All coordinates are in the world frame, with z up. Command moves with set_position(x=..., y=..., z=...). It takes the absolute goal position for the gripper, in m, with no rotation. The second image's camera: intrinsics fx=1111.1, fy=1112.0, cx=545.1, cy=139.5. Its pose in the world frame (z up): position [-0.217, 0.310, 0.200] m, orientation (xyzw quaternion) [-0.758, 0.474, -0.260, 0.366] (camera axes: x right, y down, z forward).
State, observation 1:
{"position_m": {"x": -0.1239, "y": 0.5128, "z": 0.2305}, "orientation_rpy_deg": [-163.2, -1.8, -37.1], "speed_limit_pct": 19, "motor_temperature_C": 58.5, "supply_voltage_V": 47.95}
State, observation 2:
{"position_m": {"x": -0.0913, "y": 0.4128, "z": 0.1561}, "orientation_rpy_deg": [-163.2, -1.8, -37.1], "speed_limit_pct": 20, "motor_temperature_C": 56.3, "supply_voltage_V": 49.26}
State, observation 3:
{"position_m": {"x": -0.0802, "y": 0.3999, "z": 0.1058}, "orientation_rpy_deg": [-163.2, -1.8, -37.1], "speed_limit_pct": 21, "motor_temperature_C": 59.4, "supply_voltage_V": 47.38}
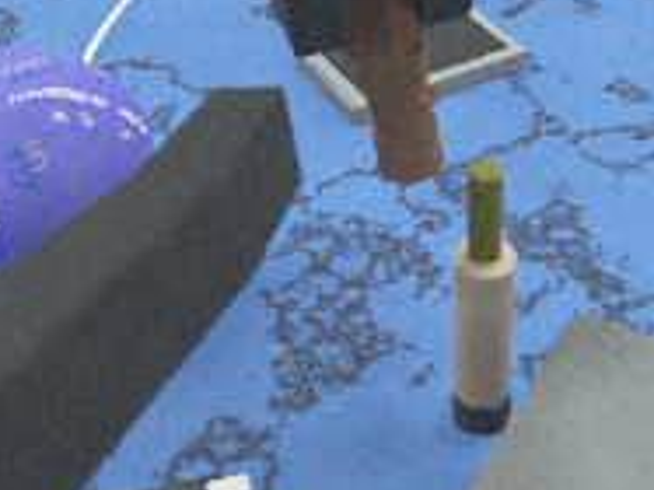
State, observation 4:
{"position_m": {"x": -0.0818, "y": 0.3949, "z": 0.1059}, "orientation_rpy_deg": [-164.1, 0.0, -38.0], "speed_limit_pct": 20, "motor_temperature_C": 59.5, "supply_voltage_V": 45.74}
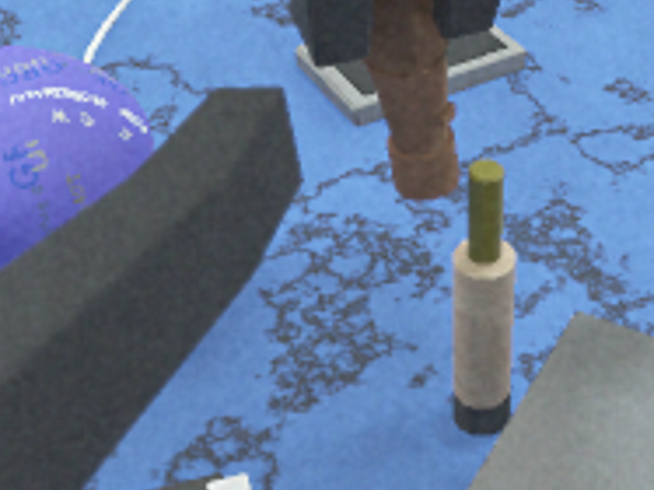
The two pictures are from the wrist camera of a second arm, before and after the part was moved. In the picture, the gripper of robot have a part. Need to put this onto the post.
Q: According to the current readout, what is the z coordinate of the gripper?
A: 0.1059 m
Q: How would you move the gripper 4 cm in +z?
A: set_position(x=-0.0818, y=0.3949, z=0.1459)
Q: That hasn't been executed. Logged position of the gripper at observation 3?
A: {"x": -0.0802, "y": 0.3999, "z": 0.1058}
